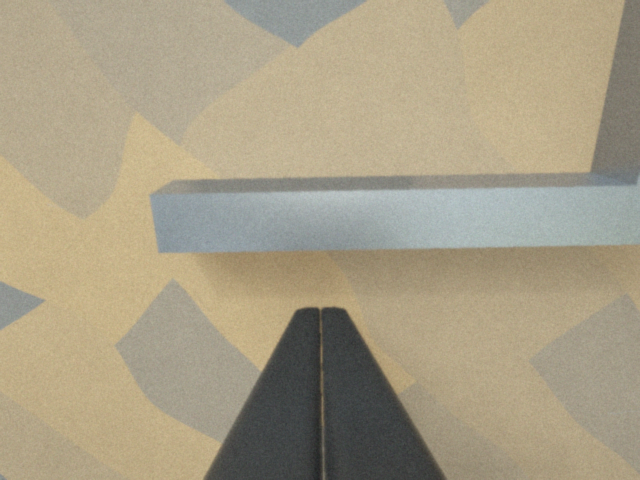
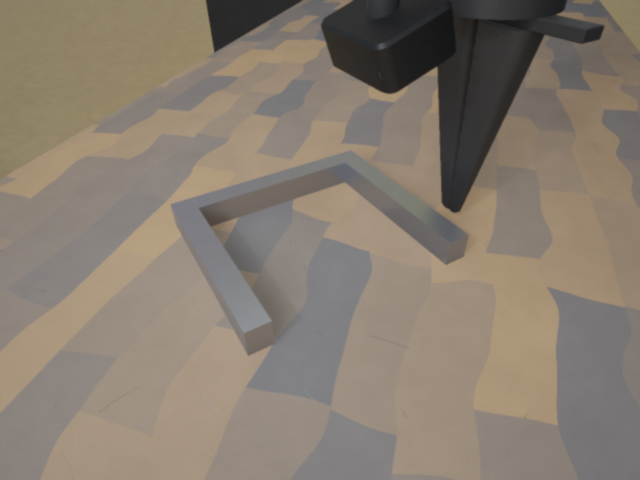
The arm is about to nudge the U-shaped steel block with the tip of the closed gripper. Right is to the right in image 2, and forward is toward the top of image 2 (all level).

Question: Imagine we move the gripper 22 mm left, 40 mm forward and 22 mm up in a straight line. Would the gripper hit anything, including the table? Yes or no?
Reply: No
